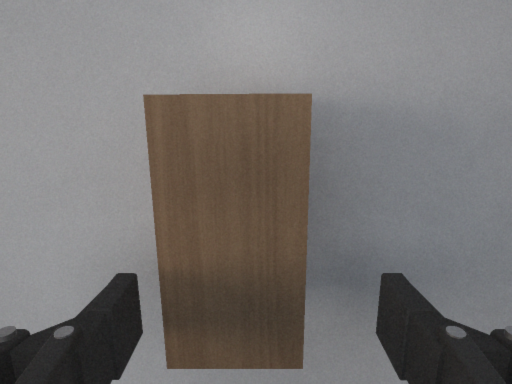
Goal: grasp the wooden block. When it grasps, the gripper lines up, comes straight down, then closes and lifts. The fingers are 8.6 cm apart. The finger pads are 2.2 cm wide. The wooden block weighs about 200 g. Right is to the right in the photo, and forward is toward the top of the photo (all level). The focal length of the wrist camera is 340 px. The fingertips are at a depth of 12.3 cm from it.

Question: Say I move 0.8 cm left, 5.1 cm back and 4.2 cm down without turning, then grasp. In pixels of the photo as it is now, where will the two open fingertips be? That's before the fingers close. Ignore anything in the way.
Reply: [161, 343] and [326, 343]

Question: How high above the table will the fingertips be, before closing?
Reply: 2.1 cm

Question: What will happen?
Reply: The fingers miss it, and close on air.
